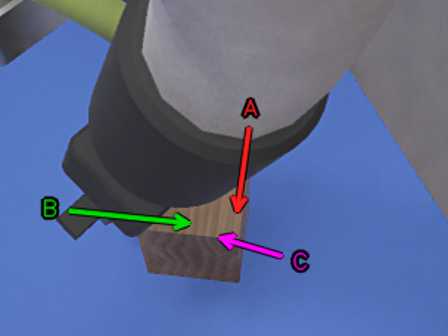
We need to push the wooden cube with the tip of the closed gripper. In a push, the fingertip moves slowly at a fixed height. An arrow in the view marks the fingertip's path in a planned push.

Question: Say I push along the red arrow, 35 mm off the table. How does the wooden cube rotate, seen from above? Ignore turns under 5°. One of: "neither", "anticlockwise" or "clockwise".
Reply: clockwise
